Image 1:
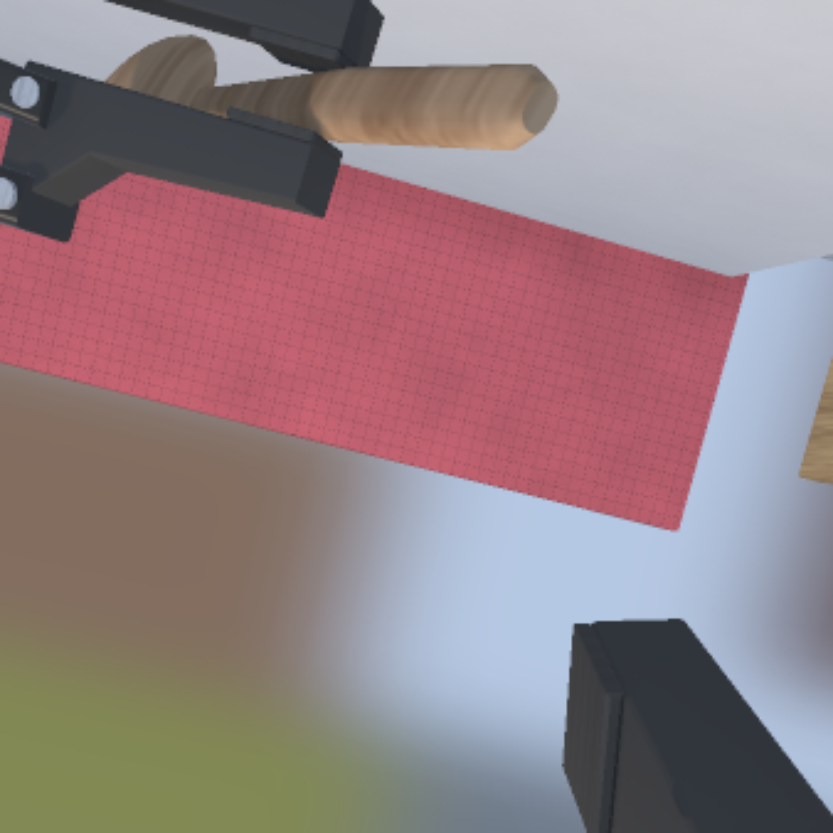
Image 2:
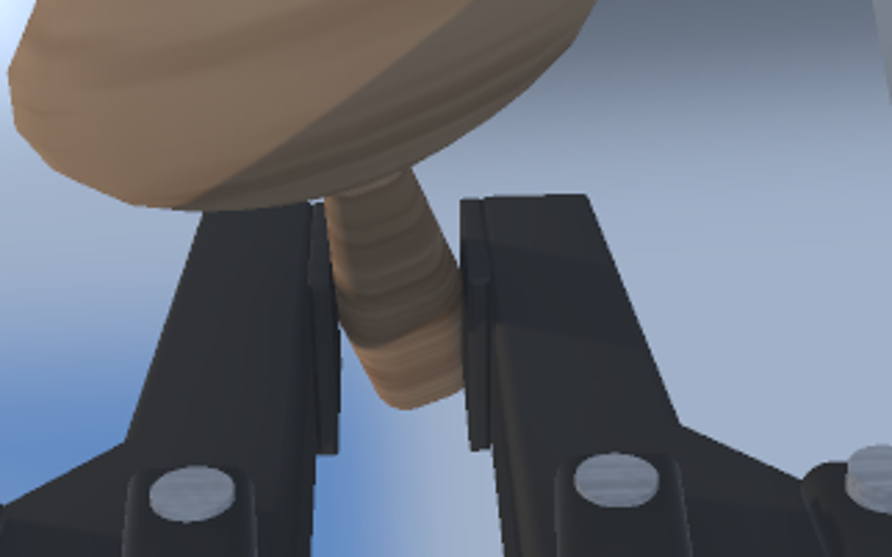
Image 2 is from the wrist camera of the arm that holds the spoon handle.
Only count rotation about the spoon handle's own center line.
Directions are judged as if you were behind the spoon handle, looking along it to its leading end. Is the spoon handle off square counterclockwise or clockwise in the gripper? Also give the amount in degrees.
18.4° counterclockwise
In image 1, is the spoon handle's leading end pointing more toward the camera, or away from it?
toward
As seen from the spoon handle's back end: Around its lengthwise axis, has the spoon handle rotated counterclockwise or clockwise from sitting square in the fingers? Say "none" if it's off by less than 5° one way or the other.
counterclockwise
